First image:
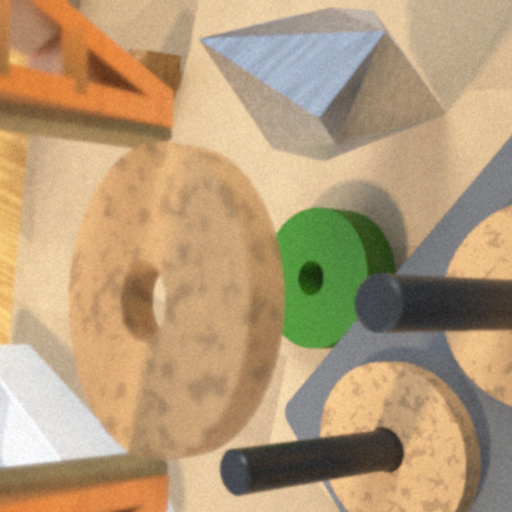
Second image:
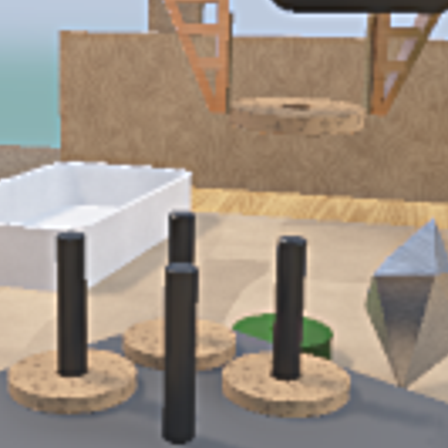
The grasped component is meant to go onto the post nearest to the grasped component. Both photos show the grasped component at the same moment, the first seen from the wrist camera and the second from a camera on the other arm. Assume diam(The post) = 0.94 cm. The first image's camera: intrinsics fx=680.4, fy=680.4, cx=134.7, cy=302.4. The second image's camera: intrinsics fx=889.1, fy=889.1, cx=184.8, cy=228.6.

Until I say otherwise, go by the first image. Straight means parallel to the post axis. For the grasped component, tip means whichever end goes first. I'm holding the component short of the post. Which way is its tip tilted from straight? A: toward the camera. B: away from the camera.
B

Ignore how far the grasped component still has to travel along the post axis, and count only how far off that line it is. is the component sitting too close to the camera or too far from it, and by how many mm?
too far from the camera, 3.8 mm

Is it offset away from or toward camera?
Away
